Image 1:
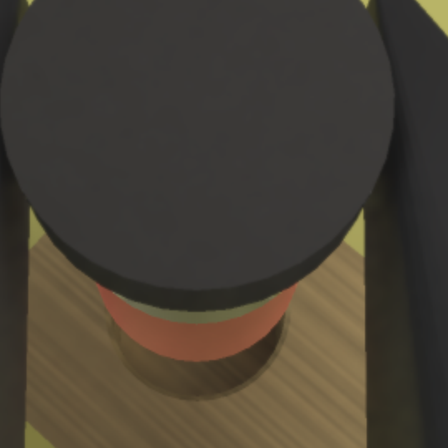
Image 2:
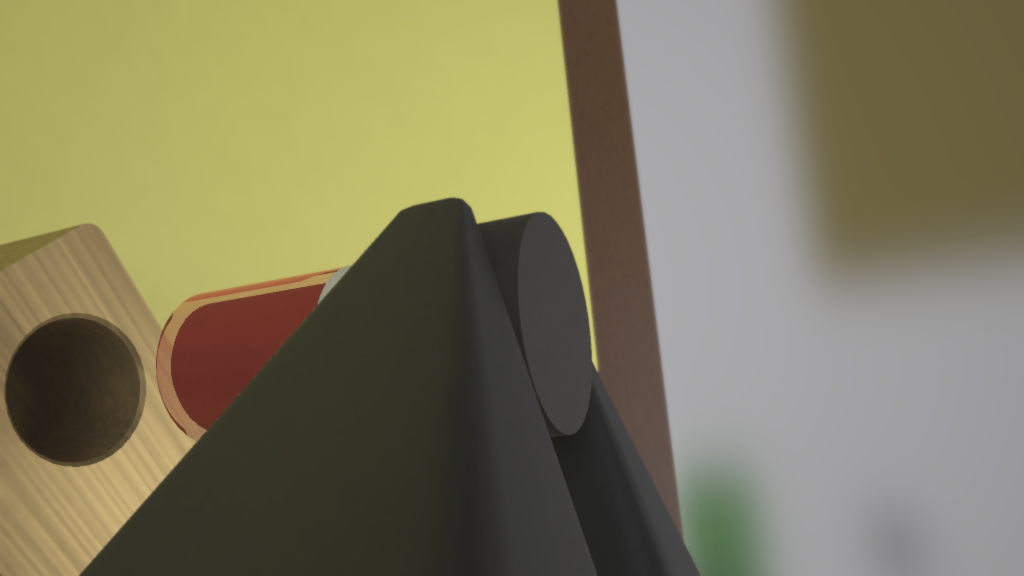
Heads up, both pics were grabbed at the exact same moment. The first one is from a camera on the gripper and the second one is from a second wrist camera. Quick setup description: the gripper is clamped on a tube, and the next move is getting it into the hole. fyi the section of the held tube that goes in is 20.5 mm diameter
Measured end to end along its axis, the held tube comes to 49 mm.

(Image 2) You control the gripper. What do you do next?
It's lined up and straight, so guide it straight in.
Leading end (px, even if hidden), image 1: x=197, y=258
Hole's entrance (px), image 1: x=198, y=304
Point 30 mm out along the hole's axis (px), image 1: x=197, y=249
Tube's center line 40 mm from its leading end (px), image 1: x=197, y=137
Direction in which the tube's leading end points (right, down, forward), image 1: [-0.03, 0.36, 0.93]
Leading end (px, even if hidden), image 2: x=213, y=368
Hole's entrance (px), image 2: x=82, y=388
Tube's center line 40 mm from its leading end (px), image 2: x=484, y=331
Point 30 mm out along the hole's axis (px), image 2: x=244, y=366
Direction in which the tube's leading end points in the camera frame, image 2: [-0.92, 0.14, 0.35]
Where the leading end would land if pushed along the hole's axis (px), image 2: x=82, y=386
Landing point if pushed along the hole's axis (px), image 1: x=197, y=302
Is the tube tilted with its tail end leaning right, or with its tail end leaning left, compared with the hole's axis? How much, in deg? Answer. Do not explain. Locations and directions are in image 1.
0°
